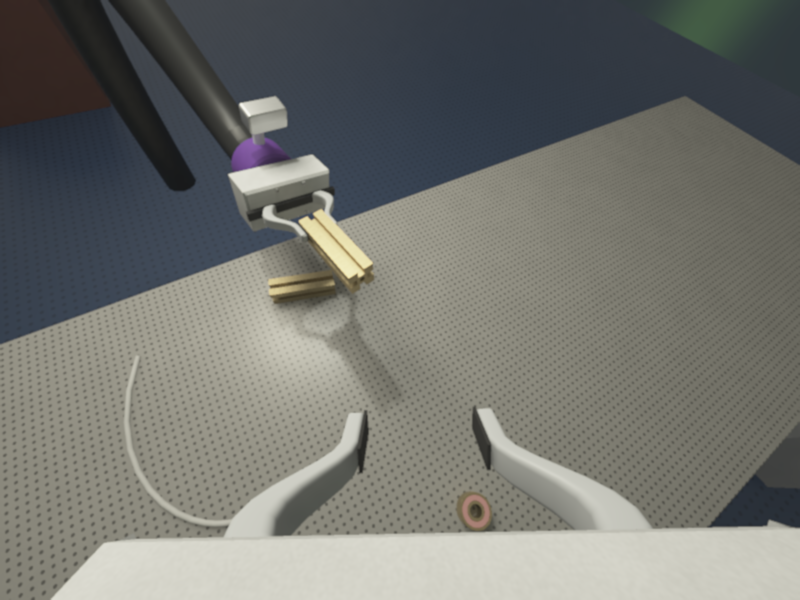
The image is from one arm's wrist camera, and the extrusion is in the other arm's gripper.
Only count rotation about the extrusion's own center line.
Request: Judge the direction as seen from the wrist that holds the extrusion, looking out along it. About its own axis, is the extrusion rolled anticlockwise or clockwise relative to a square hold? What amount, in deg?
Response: Clockwise, 11°

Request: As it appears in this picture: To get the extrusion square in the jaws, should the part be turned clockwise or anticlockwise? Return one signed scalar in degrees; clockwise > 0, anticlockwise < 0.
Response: +11
